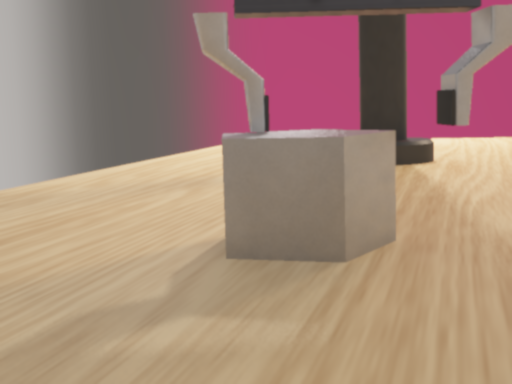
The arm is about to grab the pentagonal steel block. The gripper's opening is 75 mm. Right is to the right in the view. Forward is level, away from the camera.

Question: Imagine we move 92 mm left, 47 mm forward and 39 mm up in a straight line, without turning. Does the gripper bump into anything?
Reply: No.
